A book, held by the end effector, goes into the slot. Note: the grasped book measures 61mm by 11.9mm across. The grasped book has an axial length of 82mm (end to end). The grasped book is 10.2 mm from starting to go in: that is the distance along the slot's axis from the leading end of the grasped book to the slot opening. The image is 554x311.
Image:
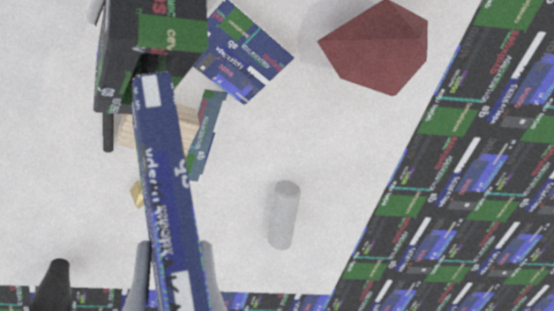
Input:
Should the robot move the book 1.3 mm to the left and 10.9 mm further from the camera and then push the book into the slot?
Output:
No. Tilt the book's back end 9° to the left, pivoting on its leading end. Roll it 8° clockwise, as seen from its back end. Then make that move, and guide it straight in.

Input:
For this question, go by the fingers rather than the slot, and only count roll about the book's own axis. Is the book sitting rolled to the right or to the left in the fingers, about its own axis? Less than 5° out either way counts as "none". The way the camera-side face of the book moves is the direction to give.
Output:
Right

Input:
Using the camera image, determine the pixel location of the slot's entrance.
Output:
[144, 84]

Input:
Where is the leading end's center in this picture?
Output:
[147, 99]

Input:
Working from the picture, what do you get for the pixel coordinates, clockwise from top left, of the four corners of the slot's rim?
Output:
[141, 52], [180, 55], [146, 106], [119, 104]

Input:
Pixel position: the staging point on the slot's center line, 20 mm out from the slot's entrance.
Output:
[143, 131]

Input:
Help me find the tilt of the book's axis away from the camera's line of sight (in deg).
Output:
75

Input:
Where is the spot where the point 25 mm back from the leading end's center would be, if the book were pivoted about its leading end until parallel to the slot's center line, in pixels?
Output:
[146, 166]

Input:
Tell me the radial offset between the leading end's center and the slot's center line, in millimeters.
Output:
10.9
